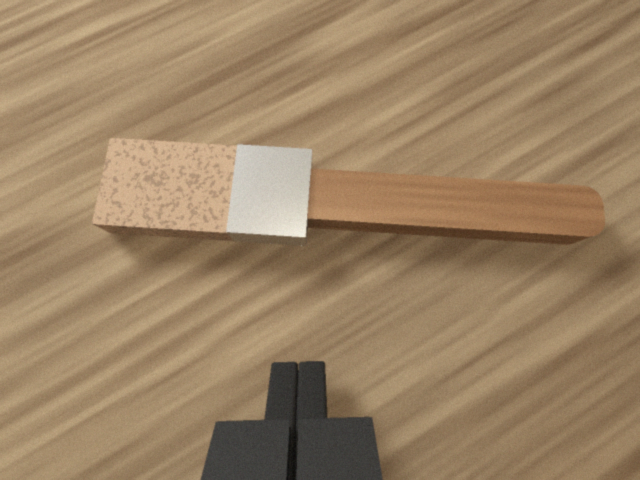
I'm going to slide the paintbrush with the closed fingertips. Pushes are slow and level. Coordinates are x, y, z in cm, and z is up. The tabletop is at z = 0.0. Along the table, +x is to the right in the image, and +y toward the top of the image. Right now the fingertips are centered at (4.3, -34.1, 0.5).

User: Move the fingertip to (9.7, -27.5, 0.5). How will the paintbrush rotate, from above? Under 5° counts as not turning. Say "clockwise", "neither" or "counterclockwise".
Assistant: counterclockwise

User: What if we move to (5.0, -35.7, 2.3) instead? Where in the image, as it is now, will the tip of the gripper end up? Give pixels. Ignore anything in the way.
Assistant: (319, 440)
